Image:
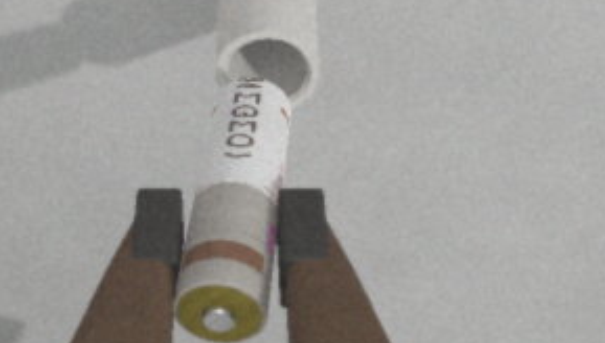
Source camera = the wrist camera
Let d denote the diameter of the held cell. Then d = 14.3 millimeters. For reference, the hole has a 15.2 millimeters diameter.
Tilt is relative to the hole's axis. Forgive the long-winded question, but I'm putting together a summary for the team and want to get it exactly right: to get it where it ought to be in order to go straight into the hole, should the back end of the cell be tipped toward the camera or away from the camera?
Away
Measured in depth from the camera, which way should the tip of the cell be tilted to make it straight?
Toward the camera
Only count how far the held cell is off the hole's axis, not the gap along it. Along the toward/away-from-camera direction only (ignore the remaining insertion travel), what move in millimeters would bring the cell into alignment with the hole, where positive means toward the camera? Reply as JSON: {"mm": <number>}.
{"mm": 1.5}
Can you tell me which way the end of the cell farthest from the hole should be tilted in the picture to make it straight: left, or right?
Right
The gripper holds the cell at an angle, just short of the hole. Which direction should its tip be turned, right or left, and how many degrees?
Left, 5 degrees
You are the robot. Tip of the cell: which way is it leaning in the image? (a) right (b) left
a
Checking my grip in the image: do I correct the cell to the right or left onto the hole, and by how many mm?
Right, 2.8 mm
